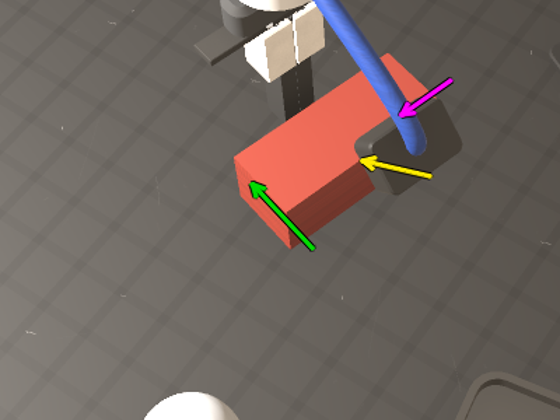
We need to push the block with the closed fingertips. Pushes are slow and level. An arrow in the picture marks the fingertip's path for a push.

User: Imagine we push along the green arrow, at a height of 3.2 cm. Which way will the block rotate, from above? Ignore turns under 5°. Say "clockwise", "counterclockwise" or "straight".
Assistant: clockwise
